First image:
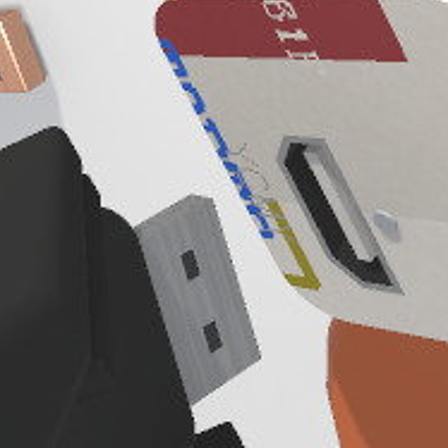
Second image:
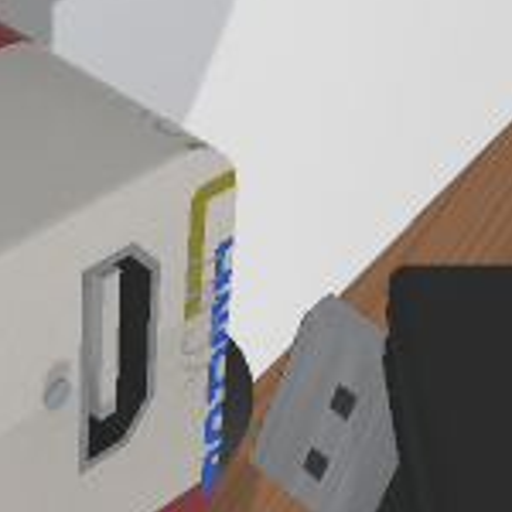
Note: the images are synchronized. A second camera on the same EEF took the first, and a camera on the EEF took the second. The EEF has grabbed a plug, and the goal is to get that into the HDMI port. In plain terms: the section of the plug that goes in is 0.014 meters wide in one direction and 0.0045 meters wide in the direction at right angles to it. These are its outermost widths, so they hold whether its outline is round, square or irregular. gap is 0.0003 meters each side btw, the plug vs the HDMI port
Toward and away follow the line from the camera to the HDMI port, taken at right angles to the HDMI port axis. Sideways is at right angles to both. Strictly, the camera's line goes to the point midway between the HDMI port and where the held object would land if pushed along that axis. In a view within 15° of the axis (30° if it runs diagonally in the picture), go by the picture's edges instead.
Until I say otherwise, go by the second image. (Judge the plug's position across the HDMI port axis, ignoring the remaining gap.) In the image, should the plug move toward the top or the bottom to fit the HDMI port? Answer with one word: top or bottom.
bottom
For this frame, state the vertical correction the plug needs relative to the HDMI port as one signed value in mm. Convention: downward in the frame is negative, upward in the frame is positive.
-5 mm
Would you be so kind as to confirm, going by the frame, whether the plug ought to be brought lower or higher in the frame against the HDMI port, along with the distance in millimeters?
Lower, 5 mm
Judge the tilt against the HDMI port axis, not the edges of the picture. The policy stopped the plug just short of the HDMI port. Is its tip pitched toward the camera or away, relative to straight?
Its tip is pitched toward the camera.
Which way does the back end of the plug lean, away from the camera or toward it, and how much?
Away from the camera, 15 degrees.
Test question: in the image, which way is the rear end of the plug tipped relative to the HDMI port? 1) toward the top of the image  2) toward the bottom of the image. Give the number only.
2
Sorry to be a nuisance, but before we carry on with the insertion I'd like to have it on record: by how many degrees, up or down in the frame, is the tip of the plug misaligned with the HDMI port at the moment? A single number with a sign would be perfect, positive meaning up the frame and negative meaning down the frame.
+4°
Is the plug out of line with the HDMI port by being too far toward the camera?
No
